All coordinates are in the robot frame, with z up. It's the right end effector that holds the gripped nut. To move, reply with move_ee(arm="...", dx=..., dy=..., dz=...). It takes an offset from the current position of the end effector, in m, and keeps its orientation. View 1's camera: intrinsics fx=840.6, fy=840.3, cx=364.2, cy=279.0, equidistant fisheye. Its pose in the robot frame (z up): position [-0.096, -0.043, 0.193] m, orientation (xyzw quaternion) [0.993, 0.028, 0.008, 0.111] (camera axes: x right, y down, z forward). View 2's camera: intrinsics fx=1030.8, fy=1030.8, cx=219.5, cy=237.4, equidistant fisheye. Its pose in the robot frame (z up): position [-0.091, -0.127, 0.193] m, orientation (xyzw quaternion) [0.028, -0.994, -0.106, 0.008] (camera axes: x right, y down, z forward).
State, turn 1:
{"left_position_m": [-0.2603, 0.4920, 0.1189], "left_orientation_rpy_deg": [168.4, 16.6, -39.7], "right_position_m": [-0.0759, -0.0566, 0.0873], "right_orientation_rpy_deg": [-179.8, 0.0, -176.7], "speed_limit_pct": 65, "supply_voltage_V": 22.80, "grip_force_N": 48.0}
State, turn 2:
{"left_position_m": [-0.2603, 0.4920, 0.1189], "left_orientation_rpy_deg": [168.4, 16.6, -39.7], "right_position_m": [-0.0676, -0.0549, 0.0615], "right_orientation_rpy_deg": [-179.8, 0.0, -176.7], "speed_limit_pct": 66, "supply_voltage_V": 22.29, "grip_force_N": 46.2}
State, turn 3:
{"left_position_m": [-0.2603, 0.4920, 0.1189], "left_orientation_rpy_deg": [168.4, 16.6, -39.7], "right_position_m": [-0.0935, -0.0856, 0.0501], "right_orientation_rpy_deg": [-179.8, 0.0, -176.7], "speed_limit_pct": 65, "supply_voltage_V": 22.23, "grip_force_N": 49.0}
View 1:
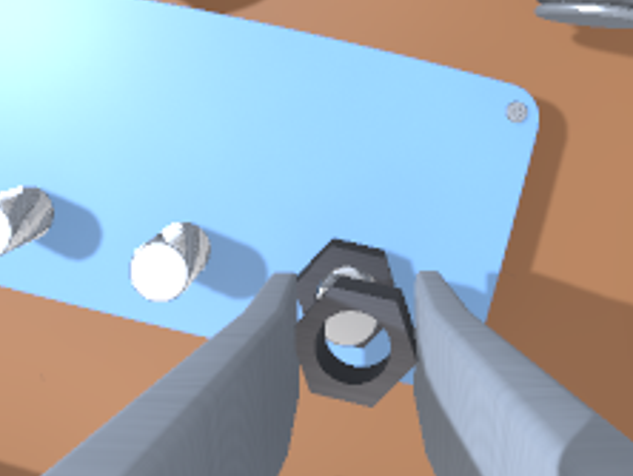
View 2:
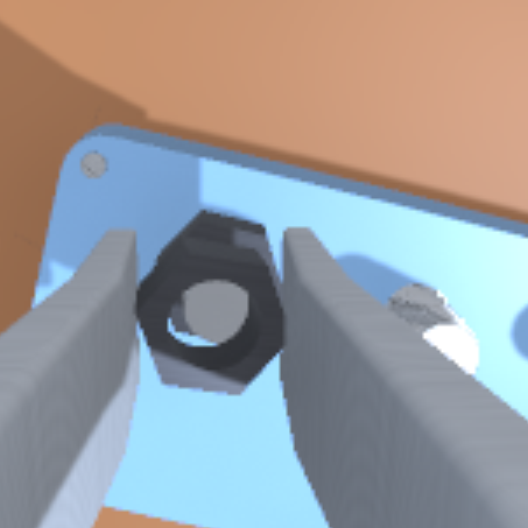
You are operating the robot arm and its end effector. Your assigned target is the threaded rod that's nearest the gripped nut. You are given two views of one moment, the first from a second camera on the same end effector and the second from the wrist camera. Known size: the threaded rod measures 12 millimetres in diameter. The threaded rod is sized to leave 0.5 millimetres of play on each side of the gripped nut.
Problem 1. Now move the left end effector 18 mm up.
move_ee(arm="left", dx=0.0000, dy=0.0000, dz=0.0180)
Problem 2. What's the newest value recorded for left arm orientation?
[168.4, 16.6, -39.7]
